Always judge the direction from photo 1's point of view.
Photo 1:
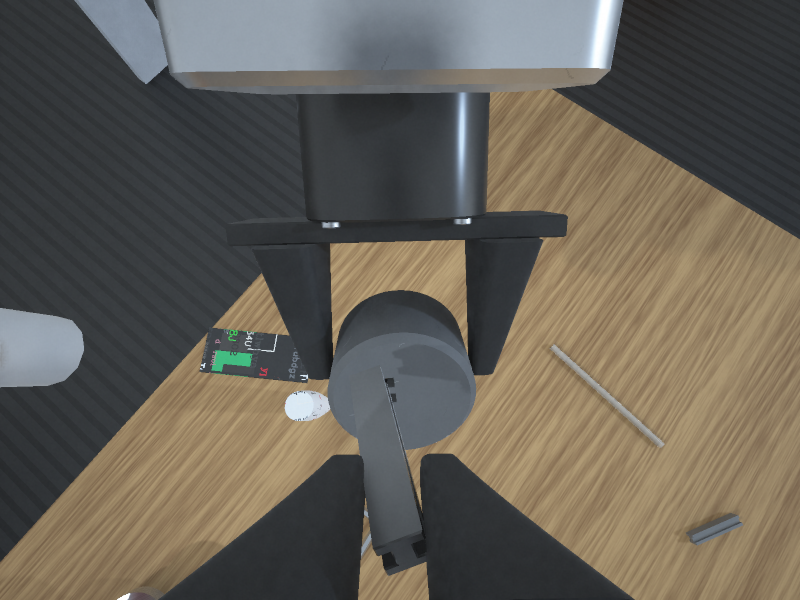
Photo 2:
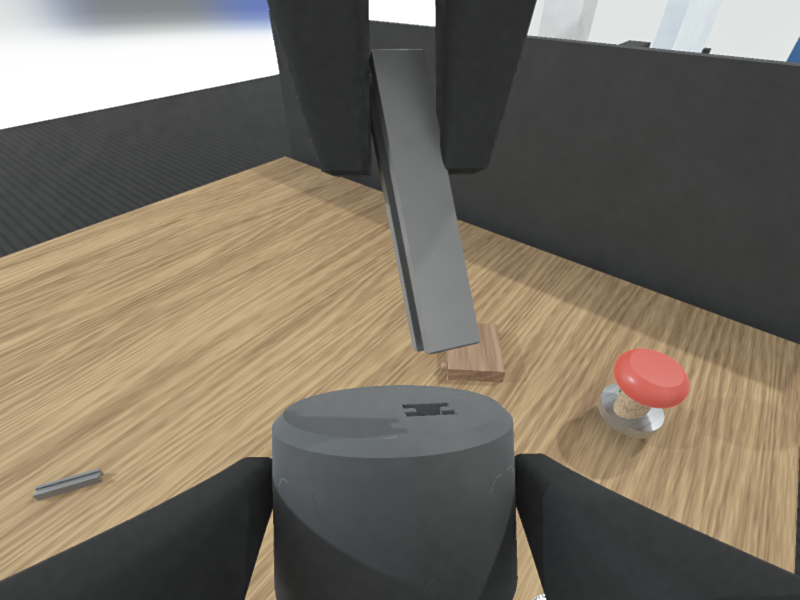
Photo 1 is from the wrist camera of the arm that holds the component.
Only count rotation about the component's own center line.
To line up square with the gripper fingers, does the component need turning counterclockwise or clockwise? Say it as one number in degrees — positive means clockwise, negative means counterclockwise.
16
